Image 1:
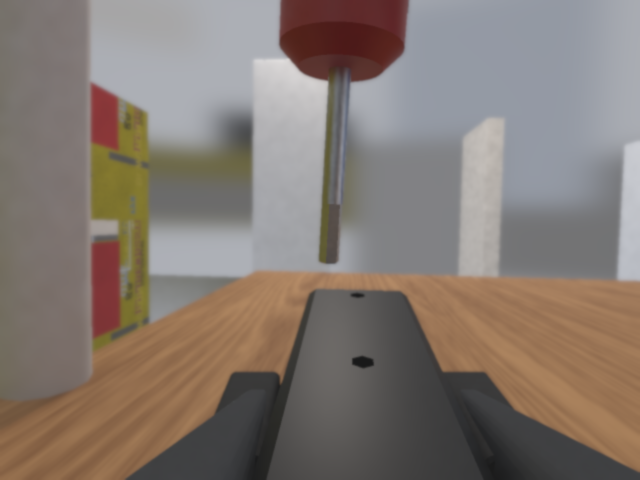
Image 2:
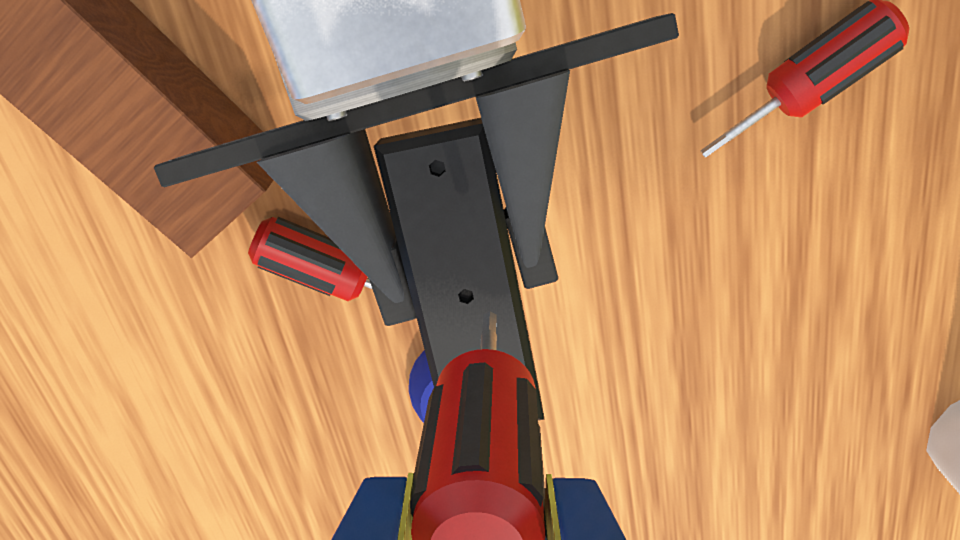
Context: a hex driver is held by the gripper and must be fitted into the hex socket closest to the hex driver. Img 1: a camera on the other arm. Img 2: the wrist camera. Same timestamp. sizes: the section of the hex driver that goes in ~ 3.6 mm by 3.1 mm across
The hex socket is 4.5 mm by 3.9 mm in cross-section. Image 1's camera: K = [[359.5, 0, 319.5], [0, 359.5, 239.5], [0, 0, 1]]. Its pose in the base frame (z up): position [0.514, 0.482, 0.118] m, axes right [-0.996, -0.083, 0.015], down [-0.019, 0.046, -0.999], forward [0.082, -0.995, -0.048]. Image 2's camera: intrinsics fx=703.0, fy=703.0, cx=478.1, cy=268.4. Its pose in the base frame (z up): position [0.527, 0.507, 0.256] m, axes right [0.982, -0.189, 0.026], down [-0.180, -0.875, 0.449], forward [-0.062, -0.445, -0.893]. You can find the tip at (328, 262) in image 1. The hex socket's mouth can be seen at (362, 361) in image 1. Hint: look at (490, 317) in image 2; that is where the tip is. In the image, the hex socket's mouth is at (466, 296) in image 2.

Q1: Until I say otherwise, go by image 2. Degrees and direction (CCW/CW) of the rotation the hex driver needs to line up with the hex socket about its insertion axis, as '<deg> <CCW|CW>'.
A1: 12 CCW

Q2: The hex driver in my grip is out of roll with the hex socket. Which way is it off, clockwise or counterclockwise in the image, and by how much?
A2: Clockwise, by 12°.

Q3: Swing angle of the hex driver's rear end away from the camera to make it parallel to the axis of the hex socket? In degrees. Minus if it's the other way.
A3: -3

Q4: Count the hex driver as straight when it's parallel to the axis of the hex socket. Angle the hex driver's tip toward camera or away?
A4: away

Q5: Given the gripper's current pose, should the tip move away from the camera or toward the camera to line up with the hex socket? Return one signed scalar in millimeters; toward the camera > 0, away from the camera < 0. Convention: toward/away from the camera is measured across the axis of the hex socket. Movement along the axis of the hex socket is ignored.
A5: -1.6

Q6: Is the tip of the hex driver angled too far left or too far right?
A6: Too far right
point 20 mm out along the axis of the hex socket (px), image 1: (365, 253)
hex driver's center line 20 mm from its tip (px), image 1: (335, 141)
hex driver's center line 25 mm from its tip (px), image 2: (487, 370)
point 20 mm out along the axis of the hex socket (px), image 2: (464, 326)
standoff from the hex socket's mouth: 18.3 mm
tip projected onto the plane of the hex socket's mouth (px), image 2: (488, 291)
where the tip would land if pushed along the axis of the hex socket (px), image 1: (327, 361)
